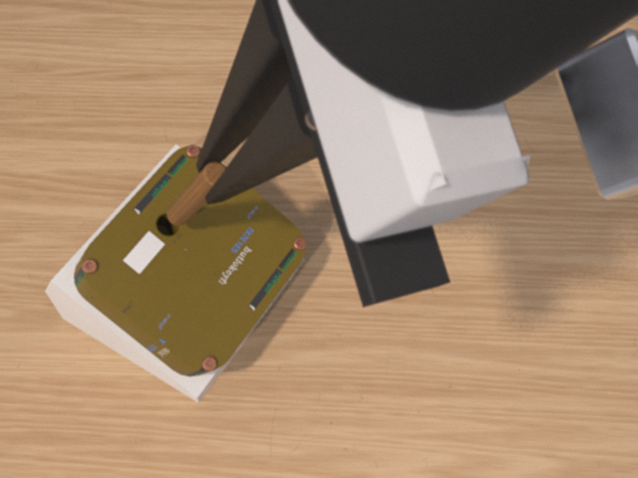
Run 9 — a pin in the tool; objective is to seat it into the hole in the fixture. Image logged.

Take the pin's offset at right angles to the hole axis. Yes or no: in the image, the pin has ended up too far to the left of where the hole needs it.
No
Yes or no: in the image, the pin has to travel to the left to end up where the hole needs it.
Yes
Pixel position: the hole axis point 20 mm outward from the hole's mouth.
(181, 210)
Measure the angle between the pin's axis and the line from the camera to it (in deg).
22
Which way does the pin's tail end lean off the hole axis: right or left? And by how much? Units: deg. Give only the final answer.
0°
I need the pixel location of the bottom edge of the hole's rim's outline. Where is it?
(168, 235)
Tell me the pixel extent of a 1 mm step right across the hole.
2.5
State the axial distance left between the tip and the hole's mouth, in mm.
10.0
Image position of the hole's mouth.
(168, 224)
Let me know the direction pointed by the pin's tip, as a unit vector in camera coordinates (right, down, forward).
[-0.41, 0.25, 0.88]
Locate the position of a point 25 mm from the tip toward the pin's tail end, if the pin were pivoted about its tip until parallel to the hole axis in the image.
(194, 196)
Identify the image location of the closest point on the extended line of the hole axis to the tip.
(174, 217)
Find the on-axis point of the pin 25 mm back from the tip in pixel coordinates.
(195, 196)
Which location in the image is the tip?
(177, 215)
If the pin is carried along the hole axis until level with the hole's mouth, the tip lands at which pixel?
(171, 222)
